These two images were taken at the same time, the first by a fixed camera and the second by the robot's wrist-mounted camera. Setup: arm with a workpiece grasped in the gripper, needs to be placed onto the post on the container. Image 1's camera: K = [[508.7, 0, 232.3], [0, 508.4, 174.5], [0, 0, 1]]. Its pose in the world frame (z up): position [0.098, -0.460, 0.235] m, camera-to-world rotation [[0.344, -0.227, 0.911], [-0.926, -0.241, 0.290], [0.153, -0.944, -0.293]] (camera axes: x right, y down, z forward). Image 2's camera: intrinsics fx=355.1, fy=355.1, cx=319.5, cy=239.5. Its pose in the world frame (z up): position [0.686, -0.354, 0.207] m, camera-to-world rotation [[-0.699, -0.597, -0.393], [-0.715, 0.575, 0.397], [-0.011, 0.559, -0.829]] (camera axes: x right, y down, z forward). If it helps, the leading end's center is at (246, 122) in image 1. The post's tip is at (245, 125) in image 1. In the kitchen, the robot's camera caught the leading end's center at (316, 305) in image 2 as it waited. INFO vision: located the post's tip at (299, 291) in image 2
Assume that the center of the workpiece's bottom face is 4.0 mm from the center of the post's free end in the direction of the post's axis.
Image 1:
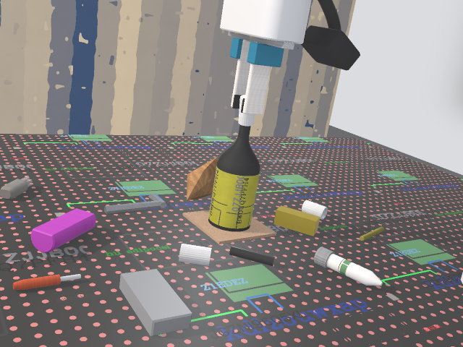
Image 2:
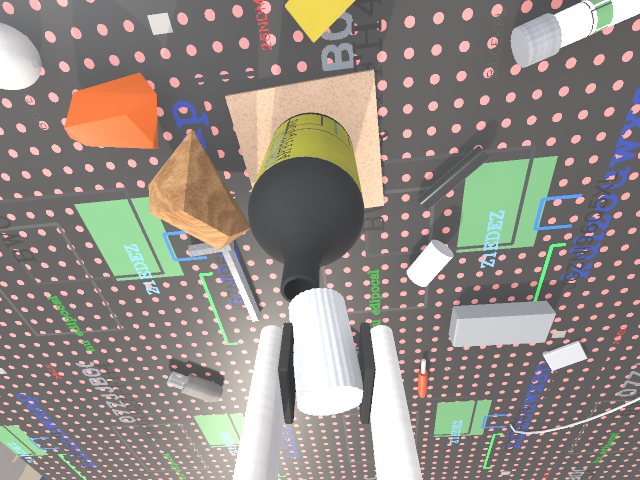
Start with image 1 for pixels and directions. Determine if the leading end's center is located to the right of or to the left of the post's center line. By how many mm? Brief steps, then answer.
Leading end at (246, 122), post at (245, 125)
Gap along the axis ≈ 4.0 mm
Pushed straight on, it lands at (245, 126)
Its miss has a component of 0.4 px to the right
Scale that way ≈ 0.9 px/mm
Offset = 0.4 / 0.9 = 0.4 mm
So: 0.4 mm right

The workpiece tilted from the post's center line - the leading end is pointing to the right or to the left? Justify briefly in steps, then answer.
Leading end at (246, 122)
10 mm back along its center line: (246, 114)
If it were straight, that would be at (247, 114)
The difference has a component of 0.7 px to the left
At about 0.91 px/mm, that's 0.7 / 0.91 = 0.8 mm
Its tail end leans asin(0.8 / 10) = 5° that way, so its leading end points to the right
So: Right

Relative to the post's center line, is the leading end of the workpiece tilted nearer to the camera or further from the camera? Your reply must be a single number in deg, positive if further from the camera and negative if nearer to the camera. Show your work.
If it were straight, the workpiece would be seen about 79° from end-on
It's seen about 67° from end-on
Its tail end leans 79 - 67 = 12° nearer to the camera, so its leading end points further from the camera
So: 12

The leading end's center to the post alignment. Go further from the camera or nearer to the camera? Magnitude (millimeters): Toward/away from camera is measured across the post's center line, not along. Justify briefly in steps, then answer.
Image 1: leading end at (246, 122), post at (245, 125)
Image 2: leading end at (316, 305), post at (299, 291)
Let g be the gap along the axis, d the offset away from image 1's camera, and s the offset to the right in image 1
s ≈ 0.5 mm
In image 1 it looks 2.7 mm out along the axis: 0.98 g + 0.2 d = 2.7
In image 2 it looks 5.7 mm across the axis (right is positive): -0.92 d + 0.39 s = 5.7
Solving: g = 4.0 mm, d = -6.0 mm
So: 6.0 mm further
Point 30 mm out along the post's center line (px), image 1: (249, 98)
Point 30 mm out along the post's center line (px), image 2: (292, 372)
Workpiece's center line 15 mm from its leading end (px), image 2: (323, 348)
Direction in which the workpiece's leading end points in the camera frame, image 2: [-0.13, -0.68, 0.72]
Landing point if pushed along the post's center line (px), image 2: (316, 296)

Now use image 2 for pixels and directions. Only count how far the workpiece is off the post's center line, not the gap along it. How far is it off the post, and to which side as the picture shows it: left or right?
5.6 mm to the right

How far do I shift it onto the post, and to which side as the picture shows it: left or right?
5.6 mm to the left
